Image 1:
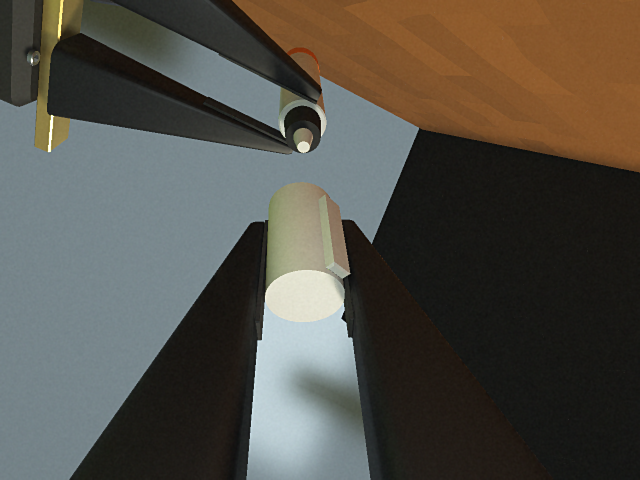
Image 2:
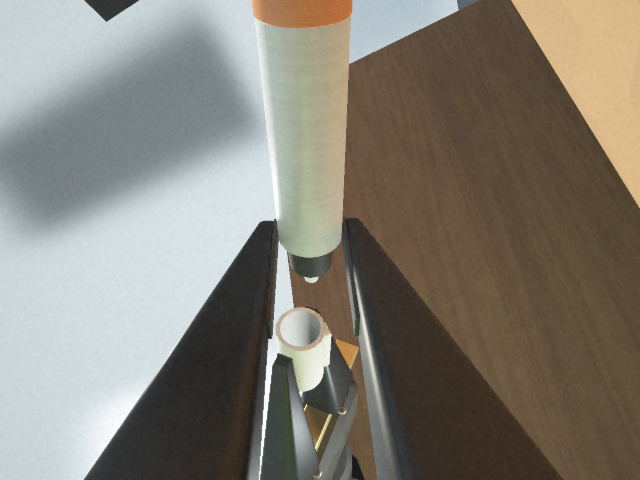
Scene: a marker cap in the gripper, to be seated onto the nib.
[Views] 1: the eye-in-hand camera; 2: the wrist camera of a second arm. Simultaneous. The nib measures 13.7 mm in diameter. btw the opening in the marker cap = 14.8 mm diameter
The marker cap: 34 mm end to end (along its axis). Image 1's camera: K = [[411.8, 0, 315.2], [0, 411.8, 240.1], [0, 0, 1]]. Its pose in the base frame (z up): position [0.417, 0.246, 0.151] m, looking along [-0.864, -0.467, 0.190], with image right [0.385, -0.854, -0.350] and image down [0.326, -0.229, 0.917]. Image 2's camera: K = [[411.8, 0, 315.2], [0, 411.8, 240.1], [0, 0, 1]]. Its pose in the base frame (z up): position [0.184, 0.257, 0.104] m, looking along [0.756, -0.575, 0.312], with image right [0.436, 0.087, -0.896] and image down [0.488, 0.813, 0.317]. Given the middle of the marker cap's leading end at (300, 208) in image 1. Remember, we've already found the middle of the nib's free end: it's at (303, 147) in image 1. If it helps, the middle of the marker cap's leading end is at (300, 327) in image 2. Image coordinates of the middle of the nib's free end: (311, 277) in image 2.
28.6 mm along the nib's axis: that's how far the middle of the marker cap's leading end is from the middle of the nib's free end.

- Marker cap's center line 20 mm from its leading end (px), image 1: (303, 256)
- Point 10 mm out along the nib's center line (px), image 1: (304, 162)
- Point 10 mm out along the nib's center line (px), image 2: (312, 297)
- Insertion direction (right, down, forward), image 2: [-0.01, -0.71, -0.71]
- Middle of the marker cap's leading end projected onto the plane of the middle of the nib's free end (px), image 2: (296, 276)
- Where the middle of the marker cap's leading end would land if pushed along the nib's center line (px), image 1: (299, 159)
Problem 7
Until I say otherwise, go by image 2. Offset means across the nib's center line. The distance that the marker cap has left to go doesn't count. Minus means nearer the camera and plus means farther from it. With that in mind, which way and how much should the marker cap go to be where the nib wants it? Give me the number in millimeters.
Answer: -0.7 mm
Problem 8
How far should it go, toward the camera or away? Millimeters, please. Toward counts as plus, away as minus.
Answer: +0.7 mm
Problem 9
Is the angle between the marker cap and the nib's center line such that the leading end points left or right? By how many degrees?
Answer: 1° right
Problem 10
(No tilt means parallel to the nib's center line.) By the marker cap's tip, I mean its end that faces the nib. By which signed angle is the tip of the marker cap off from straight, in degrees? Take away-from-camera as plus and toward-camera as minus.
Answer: -2°
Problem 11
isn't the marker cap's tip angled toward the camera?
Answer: yes
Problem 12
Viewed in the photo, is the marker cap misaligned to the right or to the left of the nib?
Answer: Left
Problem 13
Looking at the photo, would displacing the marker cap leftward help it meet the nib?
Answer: No
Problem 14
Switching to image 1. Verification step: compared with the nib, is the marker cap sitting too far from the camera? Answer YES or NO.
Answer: YES
